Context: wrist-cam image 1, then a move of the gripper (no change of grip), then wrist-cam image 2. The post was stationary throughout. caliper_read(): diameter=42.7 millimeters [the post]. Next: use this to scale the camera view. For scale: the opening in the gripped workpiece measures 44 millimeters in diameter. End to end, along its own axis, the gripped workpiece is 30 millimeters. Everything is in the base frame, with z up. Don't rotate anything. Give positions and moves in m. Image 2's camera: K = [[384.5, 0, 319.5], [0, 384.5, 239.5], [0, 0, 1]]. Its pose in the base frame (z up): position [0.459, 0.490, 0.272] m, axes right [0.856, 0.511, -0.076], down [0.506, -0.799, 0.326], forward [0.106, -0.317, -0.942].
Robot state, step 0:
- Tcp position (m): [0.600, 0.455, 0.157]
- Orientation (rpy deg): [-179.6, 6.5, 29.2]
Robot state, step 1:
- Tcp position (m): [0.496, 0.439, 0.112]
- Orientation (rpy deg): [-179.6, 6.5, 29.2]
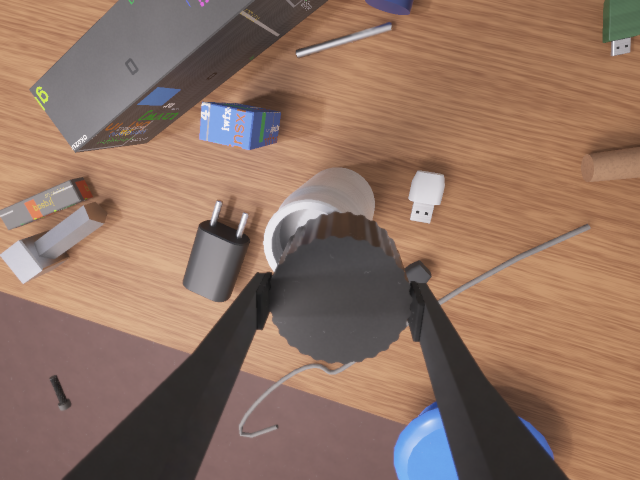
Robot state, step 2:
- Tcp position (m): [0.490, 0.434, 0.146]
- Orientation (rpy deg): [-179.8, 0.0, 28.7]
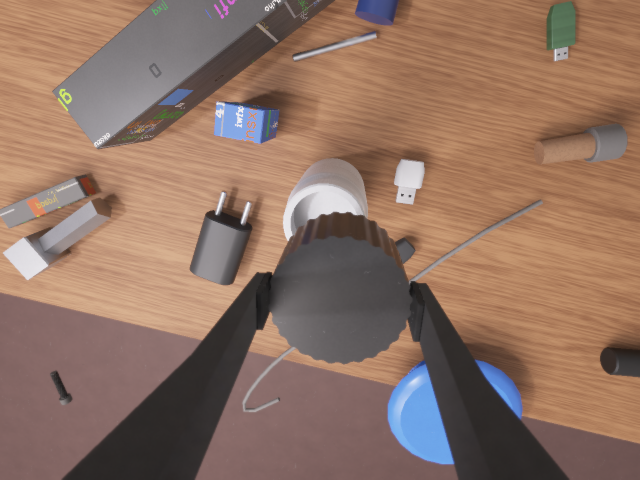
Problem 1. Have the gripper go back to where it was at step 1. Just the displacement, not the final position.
[0.006, 0.005, -0.034]
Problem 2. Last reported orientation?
[-179.8, 0.0, 28.7]
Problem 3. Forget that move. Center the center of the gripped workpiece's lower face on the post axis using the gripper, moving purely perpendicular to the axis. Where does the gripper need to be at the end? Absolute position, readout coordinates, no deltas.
[0.478, 0.435, 0.146]
